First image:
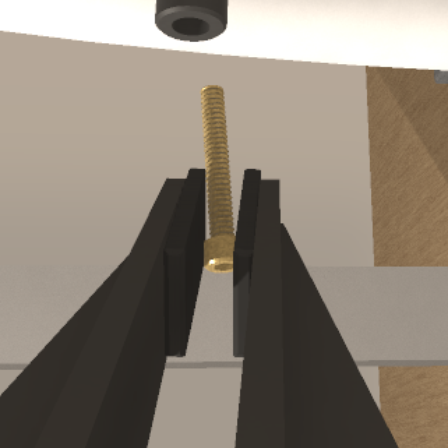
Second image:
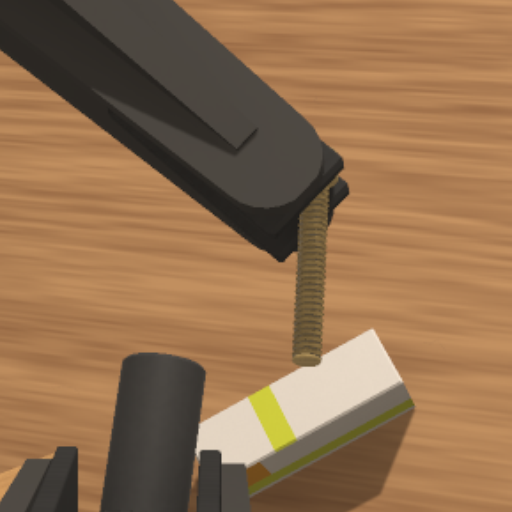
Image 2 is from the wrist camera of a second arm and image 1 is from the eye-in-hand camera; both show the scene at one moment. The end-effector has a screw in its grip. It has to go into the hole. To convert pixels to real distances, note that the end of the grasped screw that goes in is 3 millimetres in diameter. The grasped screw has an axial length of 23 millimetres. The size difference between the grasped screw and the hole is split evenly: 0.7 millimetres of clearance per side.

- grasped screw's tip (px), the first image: (212, 90)
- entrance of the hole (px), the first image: (190, 26)
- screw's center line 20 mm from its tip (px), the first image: (222, 240)
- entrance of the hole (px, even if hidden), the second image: (164, 363)
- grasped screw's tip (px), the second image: (306, 362)
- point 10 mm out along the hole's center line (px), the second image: (178, 267)
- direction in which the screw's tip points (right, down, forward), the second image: [-0.06, 0.92, -0.38]
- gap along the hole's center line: 2 mm
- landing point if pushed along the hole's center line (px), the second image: (304, 378)
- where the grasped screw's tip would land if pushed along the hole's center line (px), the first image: (212, 78)
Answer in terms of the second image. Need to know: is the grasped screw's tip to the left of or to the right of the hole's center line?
right
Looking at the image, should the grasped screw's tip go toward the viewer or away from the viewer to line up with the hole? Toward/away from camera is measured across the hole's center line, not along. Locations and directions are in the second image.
away
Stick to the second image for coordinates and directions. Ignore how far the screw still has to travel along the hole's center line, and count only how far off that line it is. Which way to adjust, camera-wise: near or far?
Far.
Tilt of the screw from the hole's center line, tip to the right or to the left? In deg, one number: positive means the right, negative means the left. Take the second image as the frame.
3
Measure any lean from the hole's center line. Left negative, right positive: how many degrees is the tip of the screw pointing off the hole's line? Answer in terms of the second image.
3°
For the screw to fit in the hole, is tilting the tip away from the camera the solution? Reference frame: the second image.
Yes
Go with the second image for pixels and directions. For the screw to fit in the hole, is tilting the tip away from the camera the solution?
Yes
